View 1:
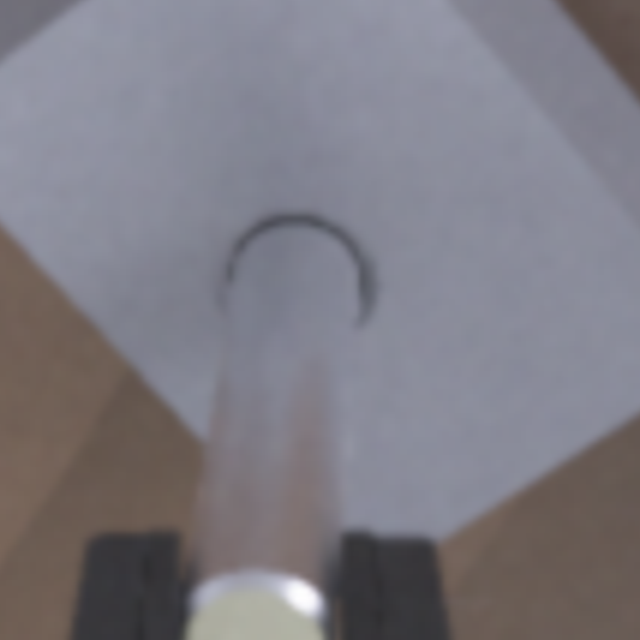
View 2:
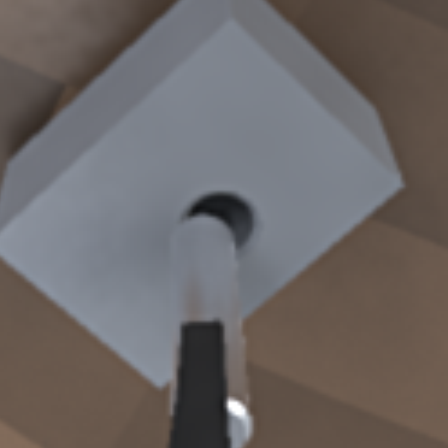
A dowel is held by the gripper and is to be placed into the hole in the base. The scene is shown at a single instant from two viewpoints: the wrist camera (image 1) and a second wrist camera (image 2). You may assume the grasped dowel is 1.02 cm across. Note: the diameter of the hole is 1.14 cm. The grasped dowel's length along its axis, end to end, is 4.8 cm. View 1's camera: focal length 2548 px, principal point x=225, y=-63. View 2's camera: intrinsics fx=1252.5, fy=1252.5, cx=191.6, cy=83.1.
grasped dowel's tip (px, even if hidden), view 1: x=296, y=275
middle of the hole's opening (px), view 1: x=295, y=283
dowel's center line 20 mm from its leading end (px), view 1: x=281, y=407
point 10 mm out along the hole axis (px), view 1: x=289, y=344
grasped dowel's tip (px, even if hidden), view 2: x=202, y=240
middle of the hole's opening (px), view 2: x=220, y=227
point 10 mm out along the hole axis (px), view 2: x=222, y=258
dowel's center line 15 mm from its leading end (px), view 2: x=204, y=290
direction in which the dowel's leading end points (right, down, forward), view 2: [-0.02, -0.39, 0.92]
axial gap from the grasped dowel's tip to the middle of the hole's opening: 4 mm
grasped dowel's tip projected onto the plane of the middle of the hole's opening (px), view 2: x=201, y=227
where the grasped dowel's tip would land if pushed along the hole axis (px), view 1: x=298, y=250
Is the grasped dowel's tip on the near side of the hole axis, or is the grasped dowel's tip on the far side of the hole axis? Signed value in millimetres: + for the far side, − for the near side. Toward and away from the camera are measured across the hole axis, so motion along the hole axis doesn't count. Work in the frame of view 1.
-3
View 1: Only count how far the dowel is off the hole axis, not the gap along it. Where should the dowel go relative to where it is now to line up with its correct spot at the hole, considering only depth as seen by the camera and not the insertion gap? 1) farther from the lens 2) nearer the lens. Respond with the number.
1
